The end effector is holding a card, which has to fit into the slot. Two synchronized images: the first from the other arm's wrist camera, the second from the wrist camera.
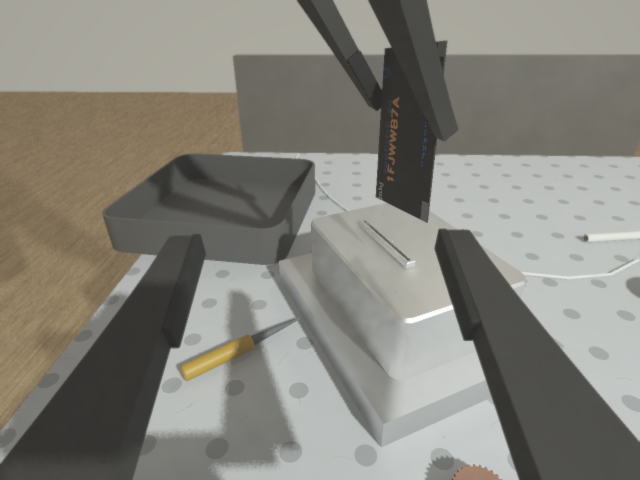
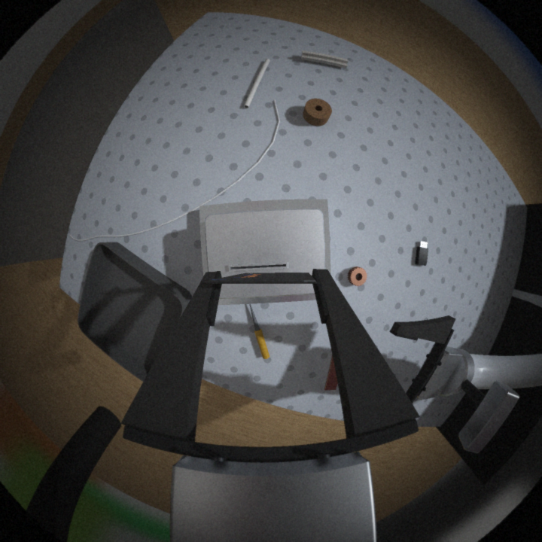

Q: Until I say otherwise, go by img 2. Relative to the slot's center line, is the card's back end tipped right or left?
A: left

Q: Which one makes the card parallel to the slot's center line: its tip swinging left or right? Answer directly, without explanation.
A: left
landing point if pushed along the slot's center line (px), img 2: [275, 269]

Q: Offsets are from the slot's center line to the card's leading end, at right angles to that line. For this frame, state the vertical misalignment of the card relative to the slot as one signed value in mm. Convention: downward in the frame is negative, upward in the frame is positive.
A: -2.2 mm

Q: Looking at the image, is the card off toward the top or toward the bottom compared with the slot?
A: It's off toward the bottom of the image.
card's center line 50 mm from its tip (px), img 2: [267, 277]
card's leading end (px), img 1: [399, 208]
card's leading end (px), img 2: [276, 273]
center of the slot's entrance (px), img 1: [384, 238]
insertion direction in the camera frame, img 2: [-0.01, -0.13, 0.99]
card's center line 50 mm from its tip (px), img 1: [406, 118]

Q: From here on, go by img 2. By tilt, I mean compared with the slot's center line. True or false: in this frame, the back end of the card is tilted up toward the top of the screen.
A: True

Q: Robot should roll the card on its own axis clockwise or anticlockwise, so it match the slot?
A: anticlockwise

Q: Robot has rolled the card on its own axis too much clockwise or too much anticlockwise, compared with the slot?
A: clockwise

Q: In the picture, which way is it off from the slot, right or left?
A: right
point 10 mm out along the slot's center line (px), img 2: [257, 267]
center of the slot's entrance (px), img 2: [257, 266]
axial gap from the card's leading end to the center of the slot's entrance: 29.9 mm
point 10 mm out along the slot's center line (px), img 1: [385, 225]
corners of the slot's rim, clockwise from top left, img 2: [230, 267], [285, 264], [285, 266], [230, 269]
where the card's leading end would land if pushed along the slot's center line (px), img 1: [395, 252]
